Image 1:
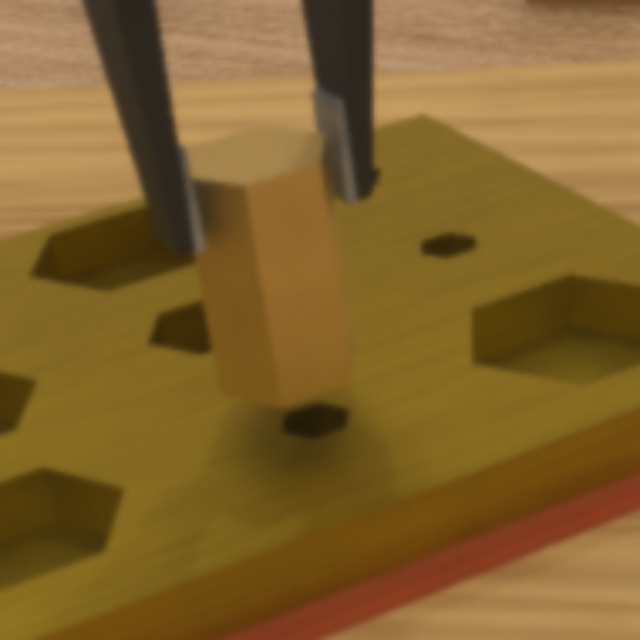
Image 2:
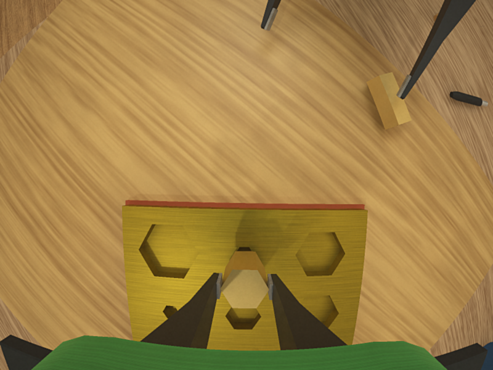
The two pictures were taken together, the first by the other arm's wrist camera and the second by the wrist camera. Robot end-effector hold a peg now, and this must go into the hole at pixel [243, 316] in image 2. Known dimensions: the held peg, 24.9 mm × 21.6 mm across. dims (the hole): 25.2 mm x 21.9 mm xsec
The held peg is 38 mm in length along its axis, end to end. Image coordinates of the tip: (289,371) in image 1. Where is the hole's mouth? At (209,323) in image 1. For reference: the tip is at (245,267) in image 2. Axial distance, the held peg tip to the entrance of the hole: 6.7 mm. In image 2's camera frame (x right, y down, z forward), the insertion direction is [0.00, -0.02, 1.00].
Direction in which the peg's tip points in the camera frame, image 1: [0.12, 0.83, 0.55]
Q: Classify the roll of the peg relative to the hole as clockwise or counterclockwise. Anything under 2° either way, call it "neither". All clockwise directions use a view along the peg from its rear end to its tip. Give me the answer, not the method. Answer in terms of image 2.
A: neither
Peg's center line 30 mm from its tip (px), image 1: (261,202)
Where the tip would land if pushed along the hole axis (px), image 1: (295,406)
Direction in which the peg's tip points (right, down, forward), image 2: [0.00, -0.01, 1.00]
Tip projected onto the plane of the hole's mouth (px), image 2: (245,264)
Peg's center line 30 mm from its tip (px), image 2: (244,284)
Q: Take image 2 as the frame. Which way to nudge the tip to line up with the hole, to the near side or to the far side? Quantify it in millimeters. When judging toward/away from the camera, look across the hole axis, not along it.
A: Far side, 39.2 mm
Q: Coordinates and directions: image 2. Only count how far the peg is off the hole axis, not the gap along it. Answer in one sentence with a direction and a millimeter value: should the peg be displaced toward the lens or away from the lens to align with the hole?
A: It should be displaced 39.2 mm away from the lens.
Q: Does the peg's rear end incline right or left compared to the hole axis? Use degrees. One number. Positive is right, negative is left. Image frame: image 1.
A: 0
